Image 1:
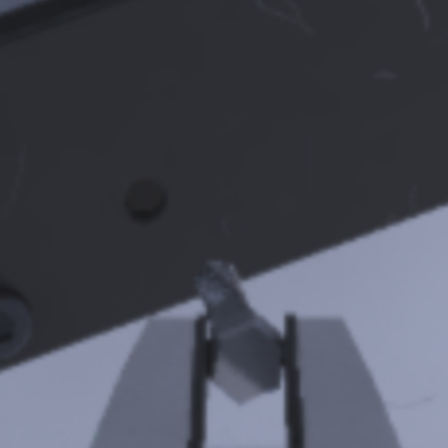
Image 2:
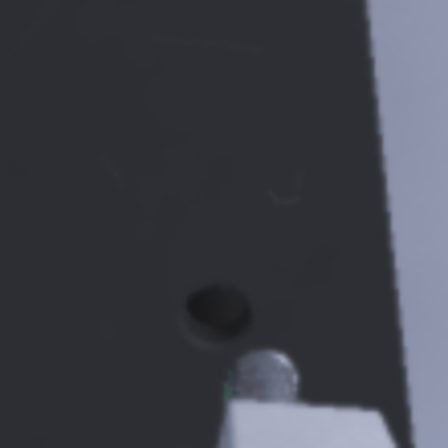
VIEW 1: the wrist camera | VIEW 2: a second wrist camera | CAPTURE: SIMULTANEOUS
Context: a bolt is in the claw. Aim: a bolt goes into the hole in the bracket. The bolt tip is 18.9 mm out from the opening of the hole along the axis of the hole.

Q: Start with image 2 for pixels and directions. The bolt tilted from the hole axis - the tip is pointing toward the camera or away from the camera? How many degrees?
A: Unclear from this view: somewhere between 16° toward and 13° away. I'd look again from closer, or from another side.
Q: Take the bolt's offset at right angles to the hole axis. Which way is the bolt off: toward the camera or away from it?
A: Toward the camera, 6 mm.
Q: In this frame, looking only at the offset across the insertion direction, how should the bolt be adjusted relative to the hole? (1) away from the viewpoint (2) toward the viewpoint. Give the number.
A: 1
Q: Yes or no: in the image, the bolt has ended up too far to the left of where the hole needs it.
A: No
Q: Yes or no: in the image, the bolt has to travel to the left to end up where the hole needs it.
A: Yes
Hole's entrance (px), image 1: (144, 200)
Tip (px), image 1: (216, 280)
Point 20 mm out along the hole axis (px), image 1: (146, 275)
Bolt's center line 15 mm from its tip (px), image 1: (239, 339)
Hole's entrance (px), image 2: (215, 317)
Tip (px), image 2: (261, 381)
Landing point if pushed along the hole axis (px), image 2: (249, 226)
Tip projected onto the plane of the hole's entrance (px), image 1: (207, 209)
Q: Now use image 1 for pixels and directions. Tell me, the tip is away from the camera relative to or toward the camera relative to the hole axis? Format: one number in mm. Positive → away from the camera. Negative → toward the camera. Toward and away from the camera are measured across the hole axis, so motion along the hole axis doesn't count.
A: +2
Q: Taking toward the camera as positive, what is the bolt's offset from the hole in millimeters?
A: -2 mm
